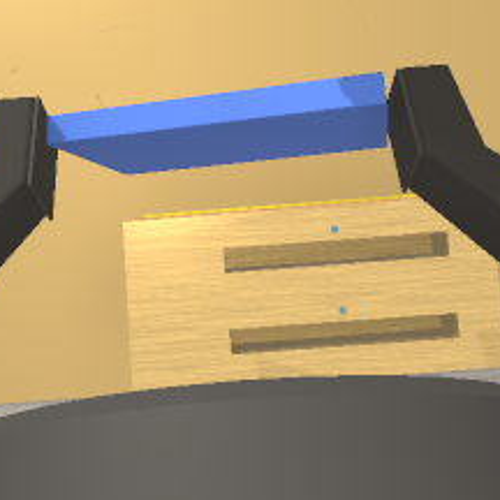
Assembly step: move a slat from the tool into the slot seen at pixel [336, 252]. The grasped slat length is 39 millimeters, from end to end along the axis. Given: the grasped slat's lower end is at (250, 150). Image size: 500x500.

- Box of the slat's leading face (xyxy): [126, 123, 387, 175]
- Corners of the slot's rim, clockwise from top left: (224, 249), (447, 232), (450, 256), (226, 273)
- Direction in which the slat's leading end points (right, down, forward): [0.25, 0.21, 0.94]
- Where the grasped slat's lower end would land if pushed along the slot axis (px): (245, 162)
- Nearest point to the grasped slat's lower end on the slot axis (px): (362, 261)
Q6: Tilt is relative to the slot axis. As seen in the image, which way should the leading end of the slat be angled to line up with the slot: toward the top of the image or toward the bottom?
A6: top
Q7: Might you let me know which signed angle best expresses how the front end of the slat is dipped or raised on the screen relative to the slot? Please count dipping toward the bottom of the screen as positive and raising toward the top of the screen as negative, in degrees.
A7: +4.9°
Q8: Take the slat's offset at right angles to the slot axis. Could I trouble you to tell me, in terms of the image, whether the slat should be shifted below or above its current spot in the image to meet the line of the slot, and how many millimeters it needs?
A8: Below, 24.5 mm
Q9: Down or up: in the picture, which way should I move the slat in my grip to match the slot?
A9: down
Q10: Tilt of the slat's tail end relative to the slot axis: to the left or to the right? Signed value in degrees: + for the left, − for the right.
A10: 13.4
